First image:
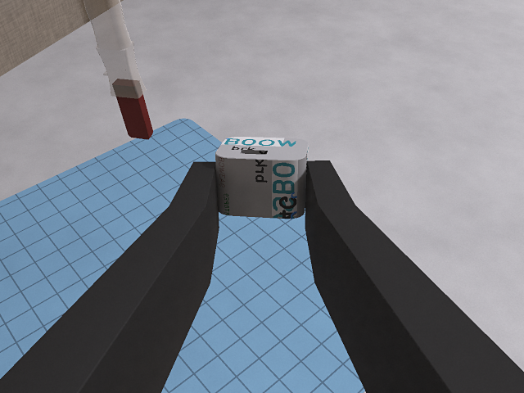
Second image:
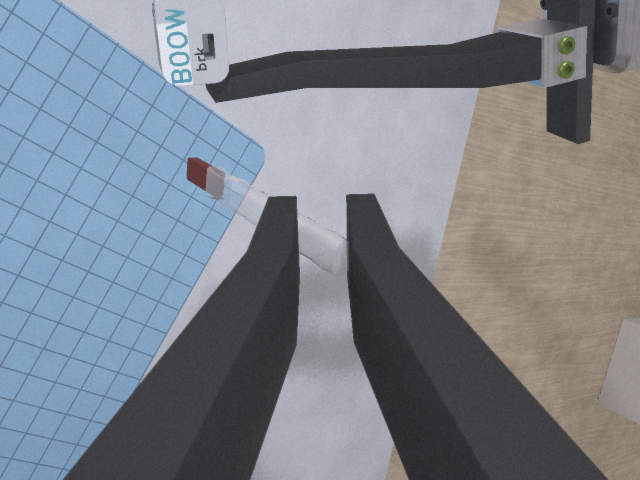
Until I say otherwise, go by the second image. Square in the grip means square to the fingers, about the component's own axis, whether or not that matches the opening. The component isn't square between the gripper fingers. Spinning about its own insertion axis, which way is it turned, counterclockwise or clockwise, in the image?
clockwise

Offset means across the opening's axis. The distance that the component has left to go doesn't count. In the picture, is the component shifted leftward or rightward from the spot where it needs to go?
It's shifted leftward.

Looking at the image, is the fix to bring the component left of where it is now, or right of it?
The fix is to bring it right.

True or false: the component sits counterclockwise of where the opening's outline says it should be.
False.

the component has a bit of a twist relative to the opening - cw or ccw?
cw

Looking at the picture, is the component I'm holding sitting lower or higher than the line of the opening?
lower

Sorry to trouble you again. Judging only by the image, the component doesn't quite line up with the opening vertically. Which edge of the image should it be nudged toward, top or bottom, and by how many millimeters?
Top, 34.5 mm

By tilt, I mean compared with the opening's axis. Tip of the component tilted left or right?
Left

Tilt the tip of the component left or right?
Right

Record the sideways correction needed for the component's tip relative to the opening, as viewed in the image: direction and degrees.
Right, 20°
